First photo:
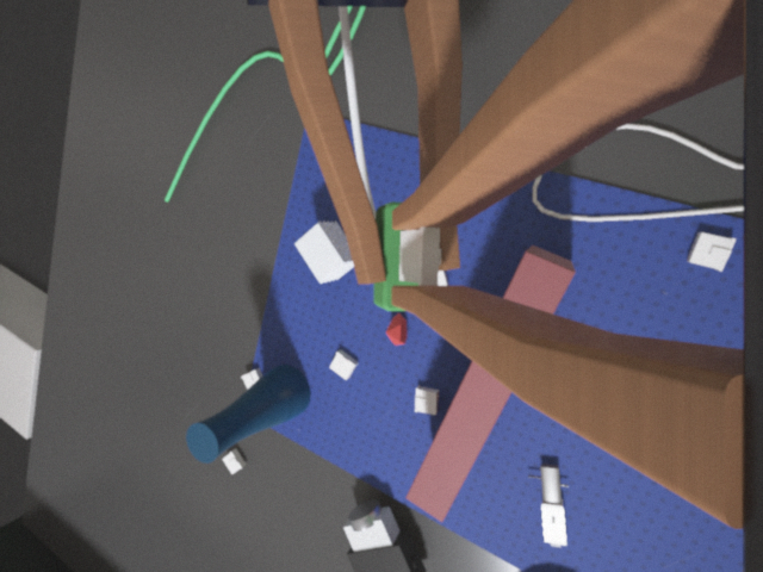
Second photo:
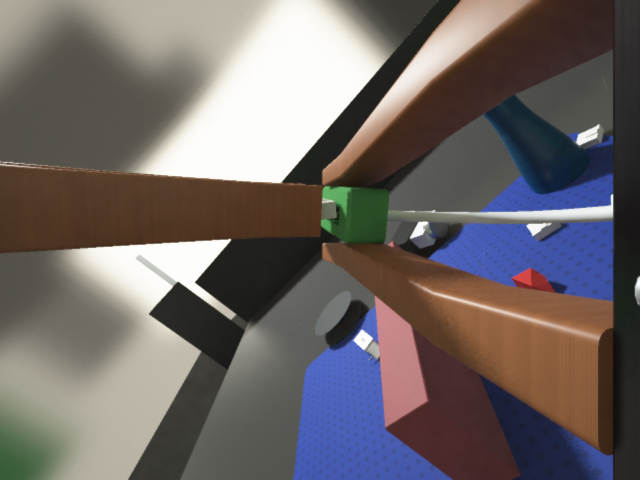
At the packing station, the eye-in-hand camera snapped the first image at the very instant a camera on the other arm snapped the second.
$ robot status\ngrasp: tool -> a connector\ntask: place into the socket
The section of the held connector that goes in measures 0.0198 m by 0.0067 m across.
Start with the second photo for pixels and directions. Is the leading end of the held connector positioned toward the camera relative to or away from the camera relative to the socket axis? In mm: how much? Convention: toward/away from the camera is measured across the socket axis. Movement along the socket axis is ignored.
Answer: Away, 0.6 mm
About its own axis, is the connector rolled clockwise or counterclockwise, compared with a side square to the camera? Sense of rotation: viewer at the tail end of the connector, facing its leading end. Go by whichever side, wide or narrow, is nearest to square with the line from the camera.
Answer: Clockwise
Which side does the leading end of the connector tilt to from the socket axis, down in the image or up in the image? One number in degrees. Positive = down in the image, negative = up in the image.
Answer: -8
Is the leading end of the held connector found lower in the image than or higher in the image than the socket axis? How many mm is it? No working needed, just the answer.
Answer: Higher, 2.7 mm
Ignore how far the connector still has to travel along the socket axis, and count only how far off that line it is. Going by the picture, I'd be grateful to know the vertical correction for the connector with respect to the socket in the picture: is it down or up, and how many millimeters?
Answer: Down, 2.7 mm
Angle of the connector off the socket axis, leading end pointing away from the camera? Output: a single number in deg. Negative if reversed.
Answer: -1
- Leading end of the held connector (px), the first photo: (406, 256)
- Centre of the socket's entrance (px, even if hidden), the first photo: (412, 254)
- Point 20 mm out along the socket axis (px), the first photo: (431, 254)
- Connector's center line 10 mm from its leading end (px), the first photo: (419, 256)
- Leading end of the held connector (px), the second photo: (330, 207)
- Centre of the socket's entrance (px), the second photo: (332, 213)
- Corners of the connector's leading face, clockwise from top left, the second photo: (324, 198), (336, 201), (337, 217), (325, 213)
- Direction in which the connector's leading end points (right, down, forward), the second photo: [0.97, -0.13, 0.20]
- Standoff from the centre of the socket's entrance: 0.9 mm
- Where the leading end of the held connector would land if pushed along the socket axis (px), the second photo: (332, 207)
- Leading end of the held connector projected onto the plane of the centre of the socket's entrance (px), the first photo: (406, 256)
